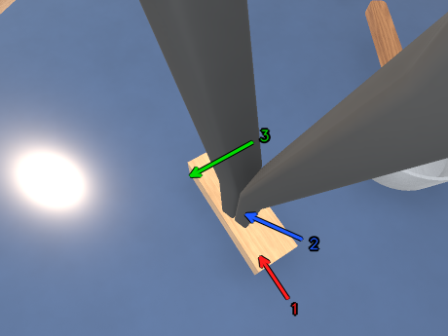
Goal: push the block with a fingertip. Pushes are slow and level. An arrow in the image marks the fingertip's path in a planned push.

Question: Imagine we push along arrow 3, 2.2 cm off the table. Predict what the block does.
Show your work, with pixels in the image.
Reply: The push goes from (251, 142) to (191, 175).
In the image, it goes mostly left.
The center of mass is at (238, 206).
The push's line passes above the center of mass.
Pushing left, above the center of mass, turns it counterclockwise.
Answer: It slides, and turns counterclockwise by about 35° (seen from above).
